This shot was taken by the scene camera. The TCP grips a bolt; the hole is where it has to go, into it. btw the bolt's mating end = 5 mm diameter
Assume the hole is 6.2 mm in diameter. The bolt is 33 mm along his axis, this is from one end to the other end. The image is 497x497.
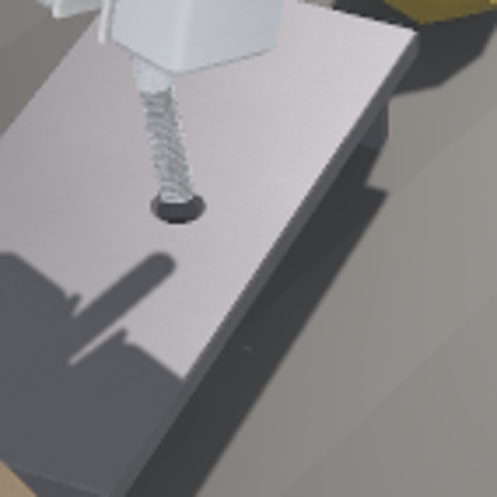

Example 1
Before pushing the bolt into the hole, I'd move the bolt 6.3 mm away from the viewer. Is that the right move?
Not yet. Swing the bolt's rear end 11° to the right and 13° toward the viewer, pivoting on its lower end. Then make that move, and slide it straight in.
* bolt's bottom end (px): (178, 196)
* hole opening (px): (177, 206)
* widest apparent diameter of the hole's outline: 44 px
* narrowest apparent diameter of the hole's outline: 27 px
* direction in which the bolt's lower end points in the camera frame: [0.19, 0.89, 0.41]
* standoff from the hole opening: 7.0 mm
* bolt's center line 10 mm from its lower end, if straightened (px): (178, 139)
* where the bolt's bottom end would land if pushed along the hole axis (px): (177, 235)
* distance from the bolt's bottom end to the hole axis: 6.3 mm
